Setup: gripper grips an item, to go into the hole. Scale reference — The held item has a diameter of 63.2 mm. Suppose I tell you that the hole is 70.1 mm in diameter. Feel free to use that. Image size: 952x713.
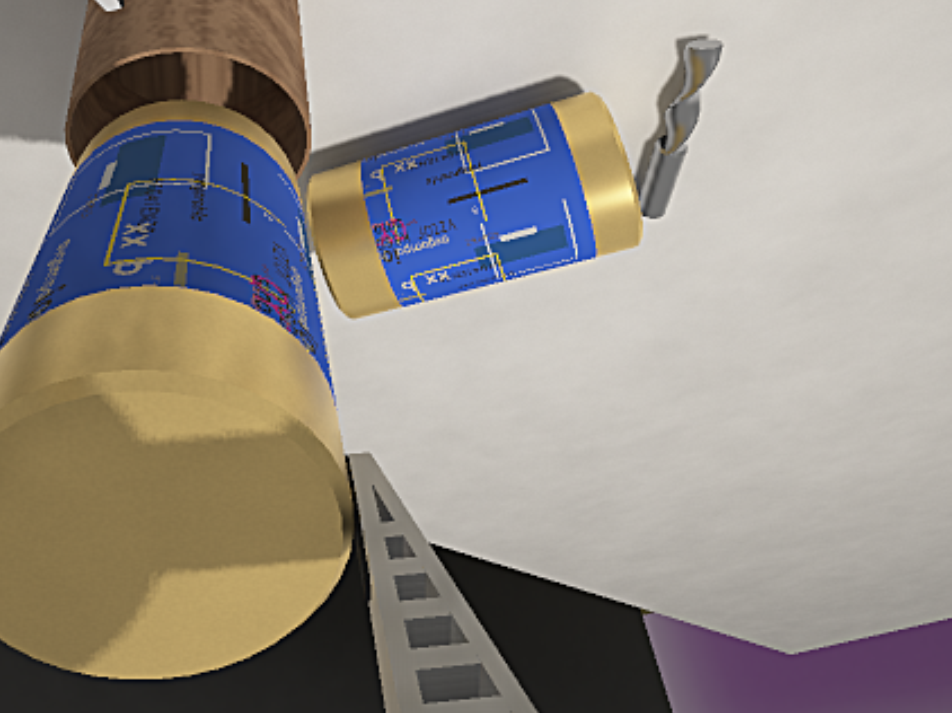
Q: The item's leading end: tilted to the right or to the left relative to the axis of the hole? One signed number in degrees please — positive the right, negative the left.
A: +2.0
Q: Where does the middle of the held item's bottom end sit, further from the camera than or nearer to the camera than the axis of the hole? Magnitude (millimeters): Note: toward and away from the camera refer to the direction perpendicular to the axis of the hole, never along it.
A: nearer, 0.3 mm
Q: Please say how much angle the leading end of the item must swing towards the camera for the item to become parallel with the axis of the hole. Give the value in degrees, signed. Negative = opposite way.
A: +22.9
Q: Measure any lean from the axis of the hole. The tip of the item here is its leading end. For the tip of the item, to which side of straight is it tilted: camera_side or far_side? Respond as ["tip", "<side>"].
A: ["tip", "far_side"]
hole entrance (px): (190, 145)
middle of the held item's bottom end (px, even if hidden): (186, 205)
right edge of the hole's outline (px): (305, 150)
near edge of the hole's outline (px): (194, 52)
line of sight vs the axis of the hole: 44.5°
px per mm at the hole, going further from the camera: 2.4
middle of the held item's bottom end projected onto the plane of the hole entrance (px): (189, 144)
